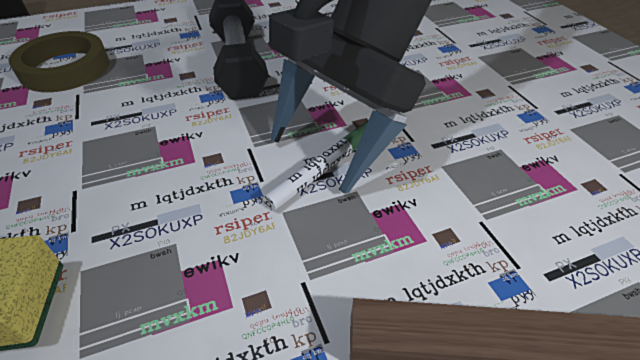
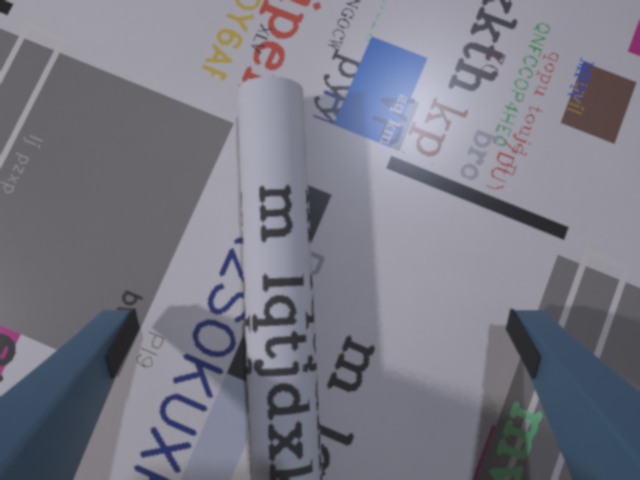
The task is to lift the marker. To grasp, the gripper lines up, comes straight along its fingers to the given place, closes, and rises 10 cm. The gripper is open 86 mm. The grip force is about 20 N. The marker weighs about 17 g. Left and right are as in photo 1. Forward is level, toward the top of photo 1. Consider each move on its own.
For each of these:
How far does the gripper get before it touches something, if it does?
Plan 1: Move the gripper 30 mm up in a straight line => All the way
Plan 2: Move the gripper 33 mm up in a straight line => All the way
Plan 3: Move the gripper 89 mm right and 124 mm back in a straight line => About 46 mm
